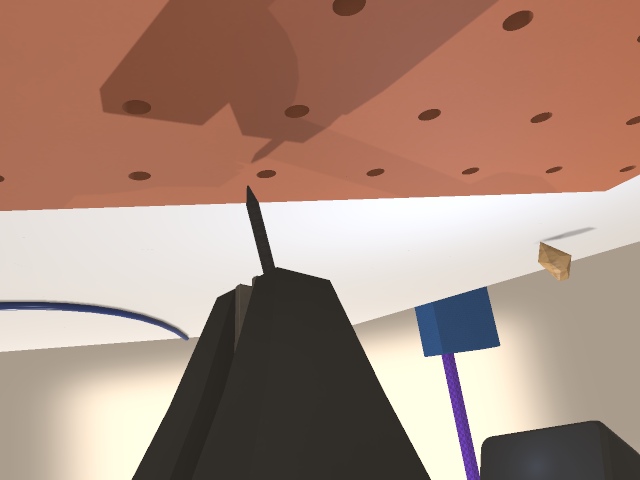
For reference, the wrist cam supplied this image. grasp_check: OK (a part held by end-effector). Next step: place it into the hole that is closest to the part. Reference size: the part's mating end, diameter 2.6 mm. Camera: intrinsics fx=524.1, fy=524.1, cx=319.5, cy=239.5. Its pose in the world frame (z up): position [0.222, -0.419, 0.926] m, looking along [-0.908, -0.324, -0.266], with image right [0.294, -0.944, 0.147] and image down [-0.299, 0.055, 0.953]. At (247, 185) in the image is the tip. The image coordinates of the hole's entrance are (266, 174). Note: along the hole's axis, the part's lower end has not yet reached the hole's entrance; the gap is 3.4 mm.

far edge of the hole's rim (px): (266, 178)
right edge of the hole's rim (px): (276, 173)
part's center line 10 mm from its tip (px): (259, 232)
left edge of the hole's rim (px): (256, 175)
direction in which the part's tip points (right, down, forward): [-0.26, -0.96, 0.09]
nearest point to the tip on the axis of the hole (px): (268, 189)
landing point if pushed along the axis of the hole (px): (245, 170)
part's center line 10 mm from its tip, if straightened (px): (253, 232)
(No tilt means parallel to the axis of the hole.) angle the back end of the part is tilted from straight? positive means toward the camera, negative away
-9°
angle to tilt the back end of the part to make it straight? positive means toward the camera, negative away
+9°
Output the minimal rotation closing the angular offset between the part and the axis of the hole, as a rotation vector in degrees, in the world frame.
[-9, 7, 0]
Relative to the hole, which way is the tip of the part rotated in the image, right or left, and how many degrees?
Left, 7 degrees
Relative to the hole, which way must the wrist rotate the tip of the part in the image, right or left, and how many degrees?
Right, 7 degrees
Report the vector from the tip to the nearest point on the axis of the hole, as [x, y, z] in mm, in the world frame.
[-2.2, -4.7, 0.0]
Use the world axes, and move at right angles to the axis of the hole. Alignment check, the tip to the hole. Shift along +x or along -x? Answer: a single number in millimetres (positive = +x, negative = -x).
-2.2
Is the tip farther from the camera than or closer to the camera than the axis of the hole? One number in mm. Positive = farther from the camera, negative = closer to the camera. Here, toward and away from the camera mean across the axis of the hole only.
-3.2
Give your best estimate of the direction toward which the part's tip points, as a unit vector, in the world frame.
[0.13, 0.16, -0.98]
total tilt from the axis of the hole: 12 degrees
